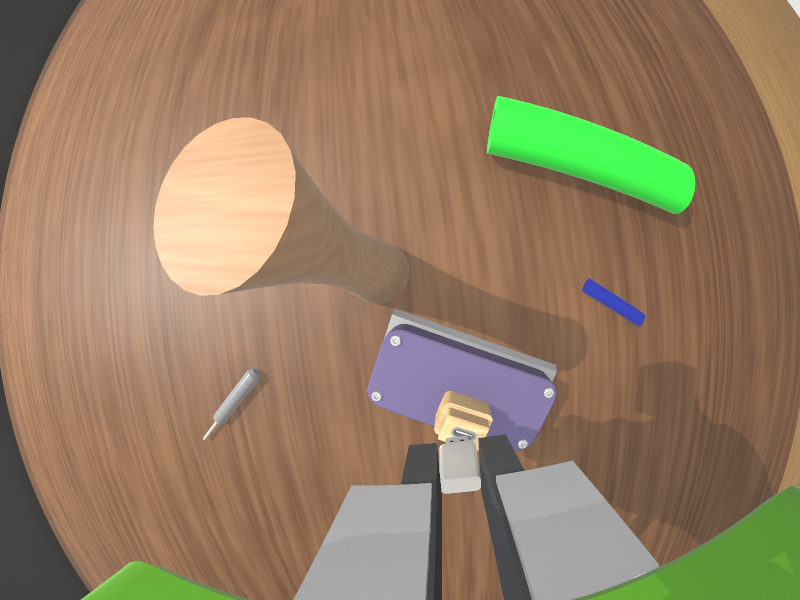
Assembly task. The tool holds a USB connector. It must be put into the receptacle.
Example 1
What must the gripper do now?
Tilt the USB connector's tail end 2.3 degrees to the left, pivoting on its tip. Turn it 26.2 degrees clockwise, as seen from its tail end. Move the USB connector 3 mm to the right and 4 mm away from the viewer. Then push it straight in.
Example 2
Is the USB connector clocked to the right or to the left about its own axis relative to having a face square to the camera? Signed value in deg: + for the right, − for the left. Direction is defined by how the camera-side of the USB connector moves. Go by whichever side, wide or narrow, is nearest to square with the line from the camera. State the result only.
0.9
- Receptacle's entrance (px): (463, 434)
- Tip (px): (456, 439)
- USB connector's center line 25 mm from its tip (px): (460, 479)
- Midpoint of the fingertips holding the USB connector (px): (459, 464)
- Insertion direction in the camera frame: [0.15, -0.11, 0.98]
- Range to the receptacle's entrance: 13.3 cm
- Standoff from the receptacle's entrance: 10 mm
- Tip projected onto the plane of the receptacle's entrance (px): (456, 427)
